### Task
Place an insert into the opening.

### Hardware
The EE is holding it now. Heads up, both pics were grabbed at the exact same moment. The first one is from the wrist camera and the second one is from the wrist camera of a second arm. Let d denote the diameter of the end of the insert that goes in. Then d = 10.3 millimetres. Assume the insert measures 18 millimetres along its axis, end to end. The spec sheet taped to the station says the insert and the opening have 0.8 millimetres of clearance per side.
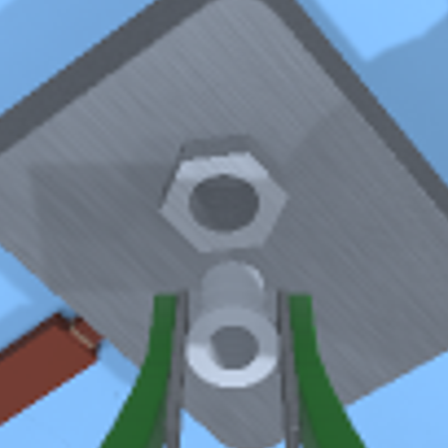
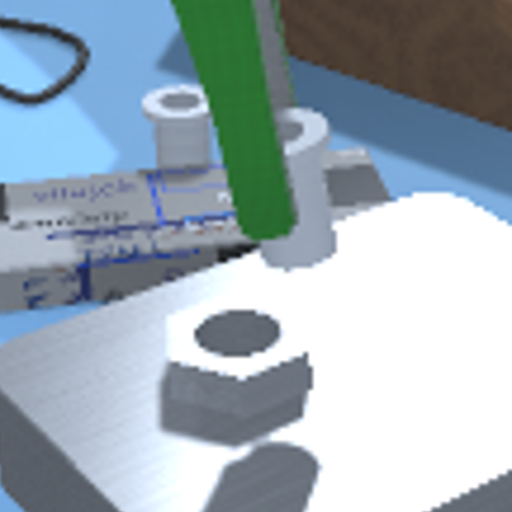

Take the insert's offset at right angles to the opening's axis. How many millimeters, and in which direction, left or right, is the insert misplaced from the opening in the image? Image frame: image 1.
1.3 mm, right

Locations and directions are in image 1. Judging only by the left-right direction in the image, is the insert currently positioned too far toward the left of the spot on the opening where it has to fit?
No

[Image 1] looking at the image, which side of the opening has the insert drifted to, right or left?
right

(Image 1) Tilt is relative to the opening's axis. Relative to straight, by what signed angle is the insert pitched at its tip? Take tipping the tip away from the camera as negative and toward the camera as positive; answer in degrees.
-9°

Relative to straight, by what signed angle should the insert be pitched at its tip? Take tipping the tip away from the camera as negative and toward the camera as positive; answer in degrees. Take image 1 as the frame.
+9°

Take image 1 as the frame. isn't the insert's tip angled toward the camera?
no

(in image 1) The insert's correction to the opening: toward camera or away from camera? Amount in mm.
Toward camera, 8.6 mm.

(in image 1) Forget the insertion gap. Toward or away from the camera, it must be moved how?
Toward the camera
